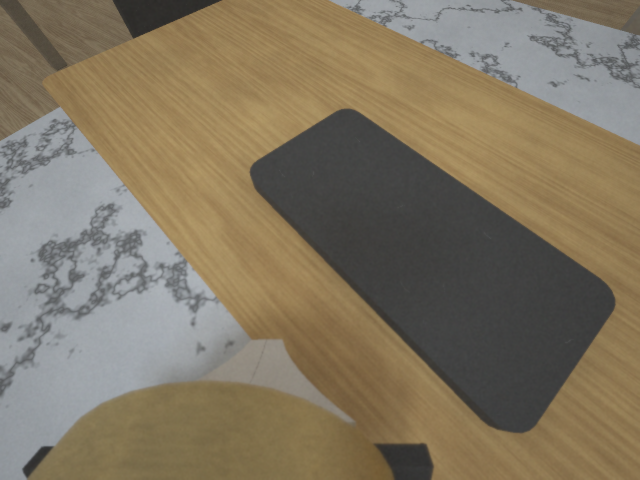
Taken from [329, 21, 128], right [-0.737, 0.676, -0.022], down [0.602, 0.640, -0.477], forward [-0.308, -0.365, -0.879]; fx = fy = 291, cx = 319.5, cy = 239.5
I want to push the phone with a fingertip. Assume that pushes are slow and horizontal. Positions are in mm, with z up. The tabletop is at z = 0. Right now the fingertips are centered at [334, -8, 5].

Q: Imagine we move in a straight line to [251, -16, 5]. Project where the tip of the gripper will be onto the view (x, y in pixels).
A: [389, 216]

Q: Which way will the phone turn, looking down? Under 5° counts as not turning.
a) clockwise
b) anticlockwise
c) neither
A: a

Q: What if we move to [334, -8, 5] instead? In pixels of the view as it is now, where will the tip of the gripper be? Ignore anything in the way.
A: [267, 346]

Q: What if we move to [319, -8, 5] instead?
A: [297, 320]
